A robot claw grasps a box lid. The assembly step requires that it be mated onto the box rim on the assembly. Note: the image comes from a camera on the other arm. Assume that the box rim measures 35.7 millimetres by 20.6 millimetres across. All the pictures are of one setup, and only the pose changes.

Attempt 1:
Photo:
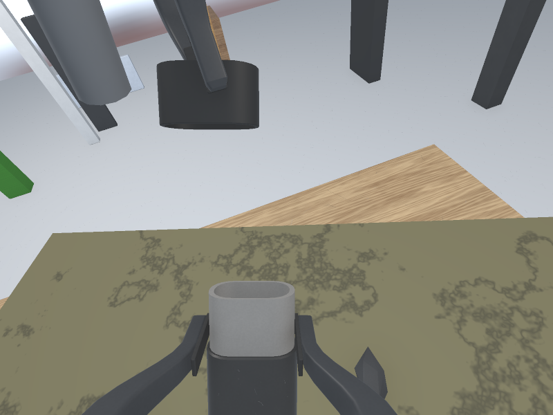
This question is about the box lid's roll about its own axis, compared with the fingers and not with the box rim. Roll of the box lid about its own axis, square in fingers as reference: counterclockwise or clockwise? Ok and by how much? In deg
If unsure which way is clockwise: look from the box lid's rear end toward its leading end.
16.9° clockwise
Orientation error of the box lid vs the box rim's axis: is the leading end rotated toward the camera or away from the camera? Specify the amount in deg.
3.1° away
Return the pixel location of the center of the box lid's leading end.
(210, 126)

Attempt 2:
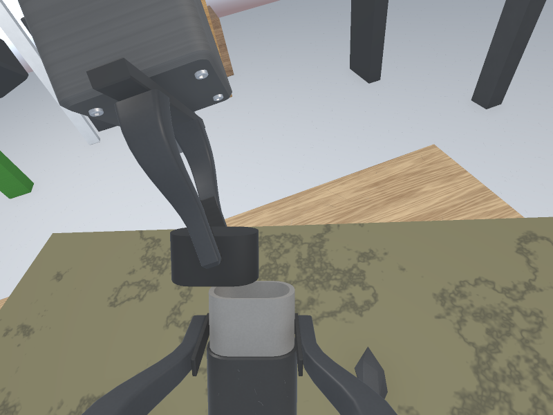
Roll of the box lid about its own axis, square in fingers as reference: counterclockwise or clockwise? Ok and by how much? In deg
0.0°
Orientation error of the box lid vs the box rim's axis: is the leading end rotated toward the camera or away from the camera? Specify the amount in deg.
0.0°
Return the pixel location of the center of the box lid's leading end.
(216, 277)

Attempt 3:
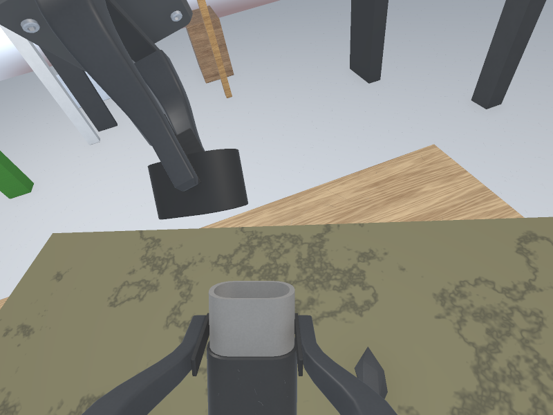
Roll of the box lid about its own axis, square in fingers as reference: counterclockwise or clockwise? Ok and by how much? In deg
29.8° clockwise
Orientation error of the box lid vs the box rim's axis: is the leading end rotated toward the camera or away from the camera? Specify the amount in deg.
2.2° toward
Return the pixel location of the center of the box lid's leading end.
(203, 211)

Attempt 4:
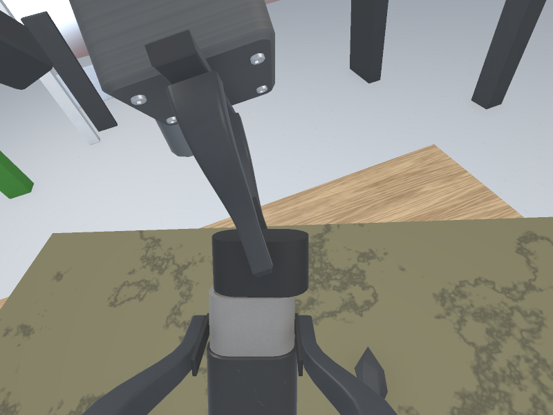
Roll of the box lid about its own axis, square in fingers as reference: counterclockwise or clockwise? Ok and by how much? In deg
3.0° clockwise
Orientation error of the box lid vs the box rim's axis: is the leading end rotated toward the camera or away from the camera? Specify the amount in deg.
1.3° away
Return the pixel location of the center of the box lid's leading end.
(261, 285)

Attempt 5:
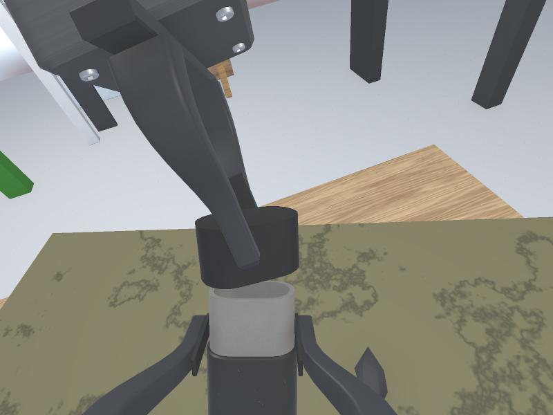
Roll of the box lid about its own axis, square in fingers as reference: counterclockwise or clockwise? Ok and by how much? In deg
24.5° counterclockwise
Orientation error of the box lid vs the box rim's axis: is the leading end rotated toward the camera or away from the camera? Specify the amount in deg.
7.5° away
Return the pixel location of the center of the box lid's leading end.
(251, 269)
